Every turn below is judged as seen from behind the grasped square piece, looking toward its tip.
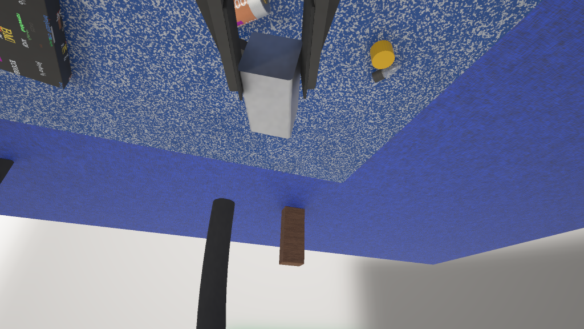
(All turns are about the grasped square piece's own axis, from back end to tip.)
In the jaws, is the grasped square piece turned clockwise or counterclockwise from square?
Clockwise
